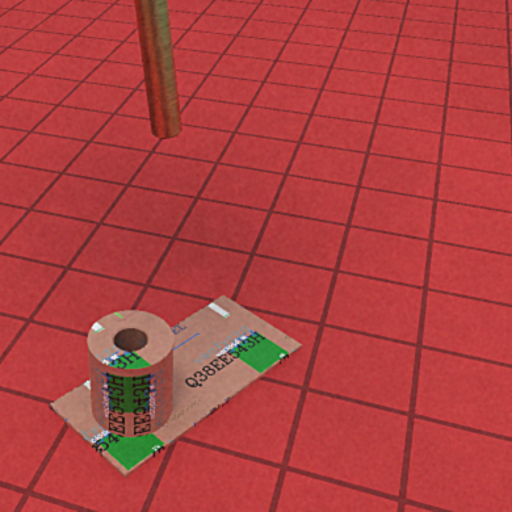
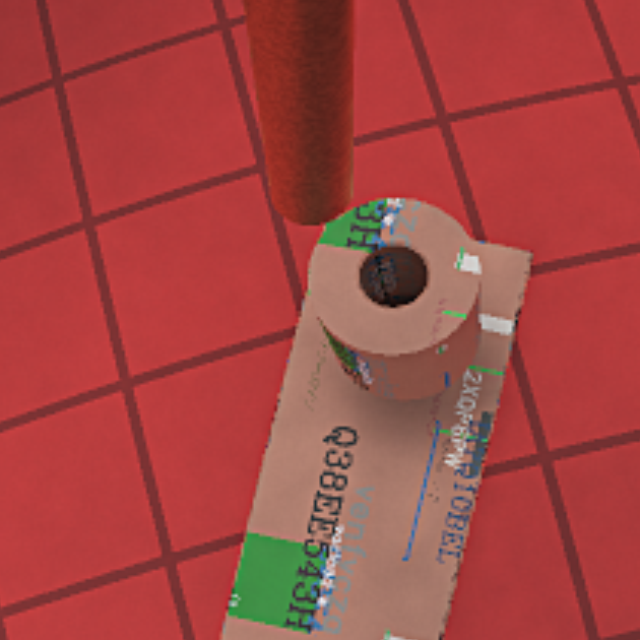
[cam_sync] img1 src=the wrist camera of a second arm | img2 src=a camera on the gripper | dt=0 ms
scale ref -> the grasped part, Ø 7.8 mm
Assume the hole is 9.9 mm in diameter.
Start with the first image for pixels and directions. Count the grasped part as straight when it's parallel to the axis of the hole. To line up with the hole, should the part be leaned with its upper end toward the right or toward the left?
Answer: Its upper end should be leaned toward the right.
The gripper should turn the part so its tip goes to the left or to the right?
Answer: So the tip goes to the left.
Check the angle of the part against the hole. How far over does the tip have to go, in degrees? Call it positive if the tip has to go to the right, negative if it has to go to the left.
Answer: -7°
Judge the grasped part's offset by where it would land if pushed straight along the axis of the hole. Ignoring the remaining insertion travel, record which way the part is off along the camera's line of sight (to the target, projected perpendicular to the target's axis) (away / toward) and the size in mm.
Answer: Away, 9.3 mm
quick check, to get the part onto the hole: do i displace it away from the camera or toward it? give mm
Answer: toward the camera, 9.3 mm
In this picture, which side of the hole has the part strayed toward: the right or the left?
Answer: It has strayed toward the right.
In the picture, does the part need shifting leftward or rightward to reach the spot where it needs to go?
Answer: It needs shifting leftward.
